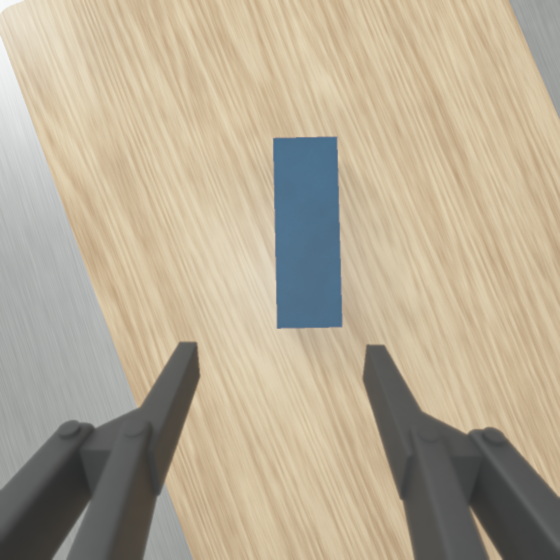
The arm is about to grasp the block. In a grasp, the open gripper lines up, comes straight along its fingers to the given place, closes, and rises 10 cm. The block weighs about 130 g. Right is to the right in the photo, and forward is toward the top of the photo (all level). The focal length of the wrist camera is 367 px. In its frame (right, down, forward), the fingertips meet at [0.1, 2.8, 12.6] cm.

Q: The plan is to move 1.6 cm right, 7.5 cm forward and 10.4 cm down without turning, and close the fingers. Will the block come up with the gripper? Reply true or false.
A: true

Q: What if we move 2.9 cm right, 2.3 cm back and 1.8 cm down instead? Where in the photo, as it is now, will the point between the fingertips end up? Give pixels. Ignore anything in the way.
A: [354, 411]

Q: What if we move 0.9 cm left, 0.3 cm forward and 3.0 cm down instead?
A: [260, 342]

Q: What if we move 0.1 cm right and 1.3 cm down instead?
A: [285, 355]

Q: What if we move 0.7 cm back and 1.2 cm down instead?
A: [281, 373]
